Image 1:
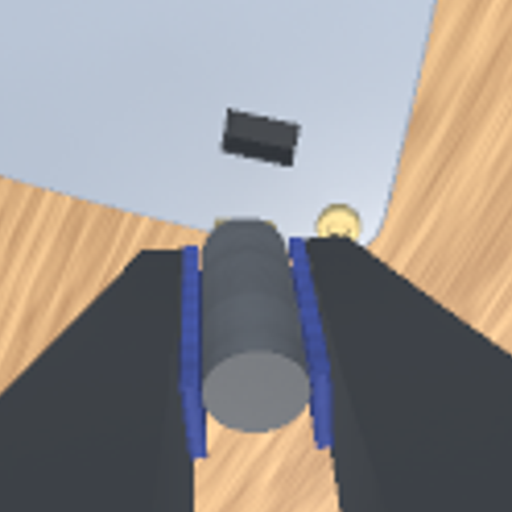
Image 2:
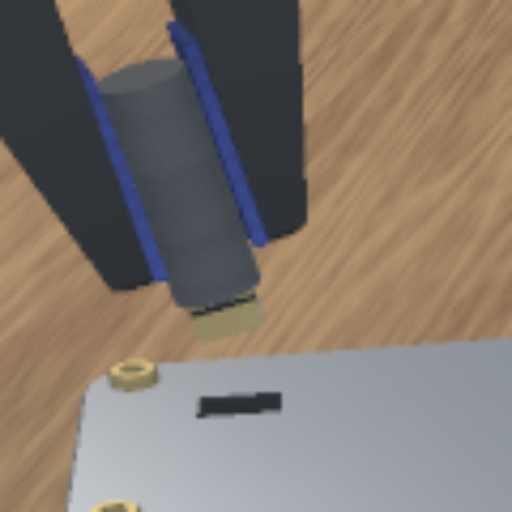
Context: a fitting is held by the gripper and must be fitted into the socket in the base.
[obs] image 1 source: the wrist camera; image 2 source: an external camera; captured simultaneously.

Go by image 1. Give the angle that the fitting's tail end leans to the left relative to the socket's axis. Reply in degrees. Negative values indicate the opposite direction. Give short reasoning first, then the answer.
Tip at (242, 233)
30 mm back along its center line: (256, 387)
If it were straight, that would be at (189, 375)
The difference has a component of 66.9 px to the right
At about 11.03 px/mm, that's 66.9 / 11.03 = 6.1 mm
Its tail end leans asin(6.1 / 30) = 12° that way, so its tip points to the left
Final answer: -12
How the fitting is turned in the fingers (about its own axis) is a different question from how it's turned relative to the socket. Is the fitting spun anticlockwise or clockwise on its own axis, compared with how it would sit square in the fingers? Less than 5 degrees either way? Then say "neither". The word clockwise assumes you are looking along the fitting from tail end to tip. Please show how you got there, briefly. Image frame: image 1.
Across its tip, its midline runs from (212, 232) to (273, 235)
Square in the fingers, that would run from (212, 236) to (273, 231)
So it's rolled about 9° clockwise
Final answer: Clockwise
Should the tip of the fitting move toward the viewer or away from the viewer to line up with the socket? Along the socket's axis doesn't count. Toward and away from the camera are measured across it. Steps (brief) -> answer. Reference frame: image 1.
Image 1: tip at (242, 233), socket at (260, 138)
Image 2: tip at (232, 329), socket at (239, 404)
Let g be the gap along the axis, d the offset away from image 1's camera, and s the offset to the right in image 1
s ≈ 2.3 mm
In image 1 it looks 11.4 mm out along the axis: 0.38 g + 0.93 d - 0.02 s = 11.4
In image 2 it looks 8.4 mm out along the axis: 0.93 g + 0.37 d + 0.09 s = 8.4
Solving: g = 4.7 mm, d = 10.4 mm
Final answer: Toward
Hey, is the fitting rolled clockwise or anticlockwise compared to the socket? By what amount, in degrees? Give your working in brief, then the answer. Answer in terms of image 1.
Across its tip, its midline runs from (212, 232) to (273, 235)
Matched to the socket, that would run from (212, 229) to (272, 237)
So it's rolled about 5° anticlockwise
Final answer: Anticlockwise, 5 degrees
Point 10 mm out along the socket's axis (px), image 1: (246, 169)
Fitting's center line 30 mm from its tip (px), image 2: (142, 83)
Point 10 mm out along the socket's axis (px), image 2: (229, 320)
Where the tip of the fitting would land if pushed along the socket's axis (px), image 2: (237, 368)
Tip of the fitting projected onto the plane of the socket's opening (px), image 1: (249, 217)
